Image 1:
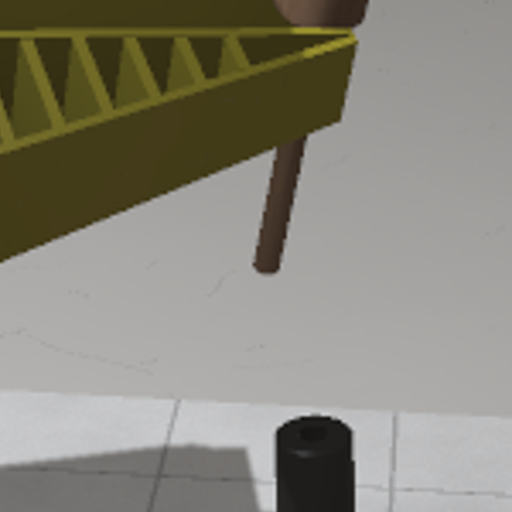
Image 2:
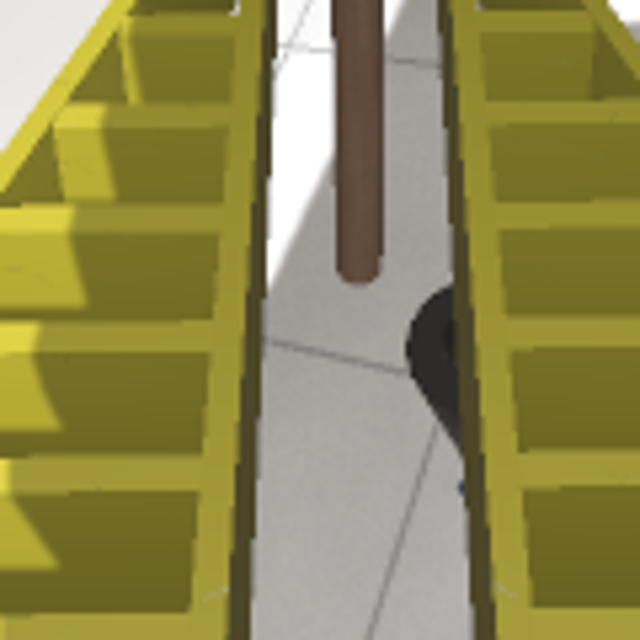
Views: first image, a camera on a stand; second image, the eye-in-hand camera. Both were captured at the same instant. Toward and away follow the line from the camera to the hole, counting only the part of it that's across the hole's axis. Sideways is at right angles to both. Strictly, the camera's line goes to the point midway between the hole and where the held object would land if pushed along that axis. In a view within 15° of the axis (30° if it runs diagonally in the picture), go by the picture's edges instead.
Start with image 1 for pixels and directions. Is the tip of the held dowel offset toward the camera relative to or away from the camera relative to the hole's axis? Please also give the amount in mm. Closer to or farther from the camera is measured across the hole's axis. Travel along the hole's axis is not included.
0 mm

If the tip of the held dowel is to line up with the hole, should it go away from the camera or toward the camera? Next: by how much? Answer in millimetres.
0 mm

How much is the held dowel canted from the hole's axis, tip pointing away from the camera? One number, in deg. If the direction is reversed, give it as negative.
+14

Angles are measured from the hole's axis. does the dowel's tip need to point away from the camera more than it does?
no

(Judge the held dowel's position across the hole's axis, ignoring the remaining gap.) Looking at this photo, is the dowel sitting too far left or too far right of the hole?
It's sitting too far left.

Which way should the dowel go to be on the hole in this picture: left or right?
right

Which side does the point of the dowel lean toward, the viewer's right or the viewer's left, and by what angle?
The viewer's left, 11°

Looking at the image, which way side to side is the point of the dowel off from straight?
Left
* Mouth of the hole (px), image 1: (313, 433)
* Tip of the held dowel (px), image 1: (265, 268)
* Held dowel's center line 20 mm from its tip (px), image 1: (286, 167)
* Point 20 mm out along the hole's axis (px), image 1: (309, 323)
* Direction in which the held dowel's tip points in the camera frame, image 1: [-0.16, 0.74, 0.66]
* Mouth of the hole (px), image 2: (464, 341)
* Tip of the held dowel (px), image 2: (359, 266)
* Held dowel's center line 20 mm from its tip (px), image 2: (358, 120)
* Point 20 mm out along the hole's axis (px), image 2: (411, 247)
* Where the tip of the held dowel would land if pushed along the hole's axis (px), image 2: (445, 406)
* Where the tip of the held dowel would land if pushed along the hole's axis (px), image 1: (273, 433)
